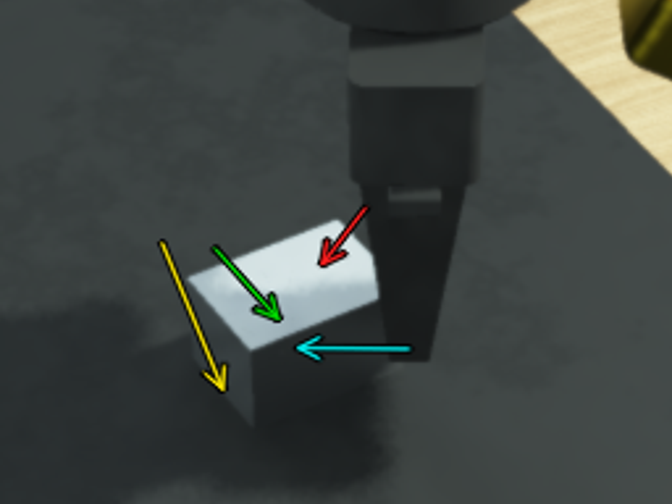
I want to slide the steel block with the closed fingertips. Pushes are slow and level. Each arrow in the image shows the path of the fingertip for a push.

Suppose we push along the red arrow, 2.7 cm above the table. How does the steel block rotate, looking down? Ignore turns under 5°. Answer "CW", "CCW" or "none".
none
